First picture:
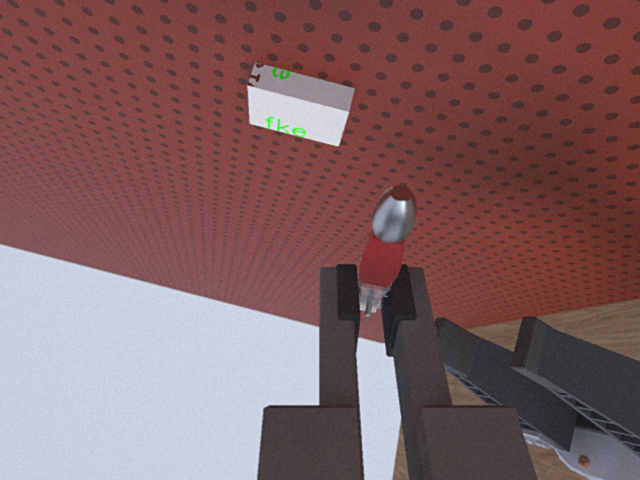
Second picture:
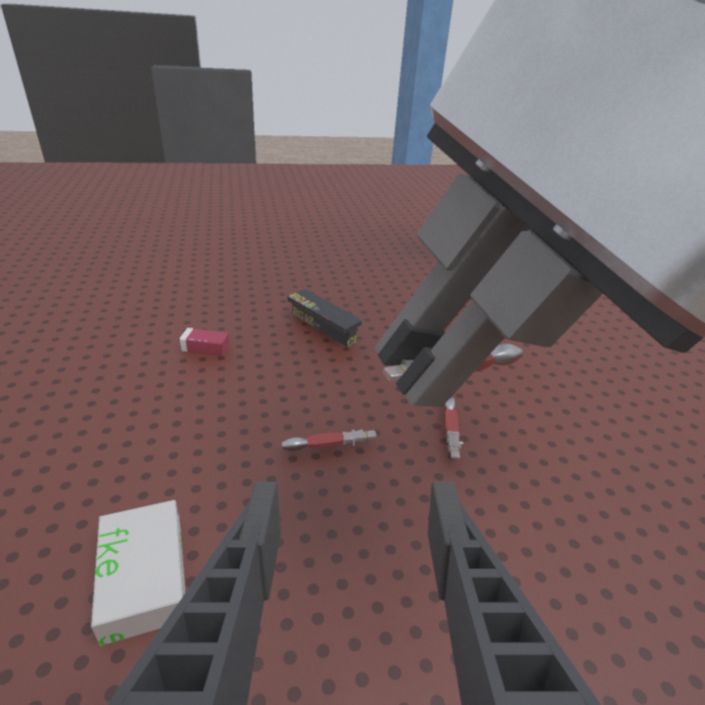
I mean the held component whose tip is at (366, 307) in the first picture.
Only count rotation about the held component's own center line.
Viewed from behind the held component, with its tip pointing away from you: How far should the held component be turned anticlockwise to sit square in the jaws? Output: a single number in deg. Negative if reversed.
12
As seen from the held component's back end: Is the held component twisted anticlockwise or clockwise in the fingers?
clockwise
